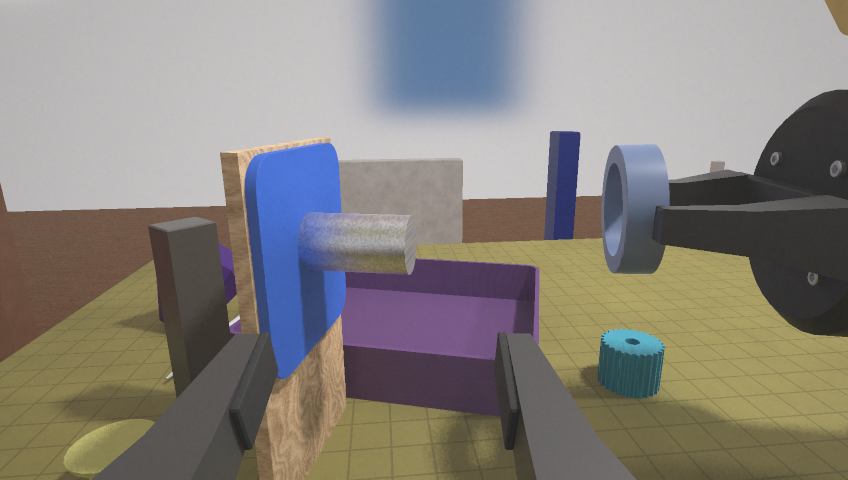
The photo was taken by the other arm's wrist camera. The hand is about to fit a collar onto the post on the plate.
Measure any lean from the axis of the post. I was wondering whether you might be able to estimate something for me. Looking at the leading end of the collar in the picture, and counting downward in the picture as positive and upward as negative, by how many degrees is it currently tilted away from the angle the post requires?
+2°

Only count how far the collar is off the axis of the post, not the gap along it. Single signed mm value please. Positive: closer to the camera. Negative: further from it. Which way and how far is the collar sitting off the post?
-13.2

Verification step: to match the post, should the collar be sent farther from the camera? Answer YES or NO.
NO

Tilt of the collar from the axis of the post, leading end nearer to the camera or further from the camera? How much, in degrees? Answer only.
1 deg further

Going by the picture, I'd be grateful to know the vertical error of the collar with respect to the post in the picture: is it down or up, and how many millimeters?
Up, 14.3 mm

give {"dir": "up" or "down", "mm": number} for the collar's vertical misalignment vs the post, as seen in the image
{"dir": "up", "mm": 14.3}

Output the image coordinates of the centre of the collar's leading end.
(612, 209)

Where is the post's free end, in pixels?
(411, 245)

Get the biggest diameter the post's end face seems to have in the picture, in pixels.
59

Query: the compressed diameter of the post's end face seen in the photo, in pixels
12

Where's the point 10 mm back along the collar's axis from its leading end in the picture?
(643, 209)

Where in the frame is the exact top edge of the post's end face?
(411, 215)

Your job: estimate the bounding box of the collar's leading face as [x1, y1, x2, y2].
[601, 145, 626, 273]

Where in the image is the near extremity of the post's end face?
(404, 246)

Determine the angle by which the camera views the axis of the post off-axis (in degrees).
79

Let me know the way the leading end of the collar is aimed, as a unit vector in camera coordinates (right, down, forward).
[-0.99, 0.00, 0.17]

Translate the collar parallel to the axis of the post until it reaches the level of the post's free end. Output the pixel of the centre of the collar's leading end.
(419, 205)
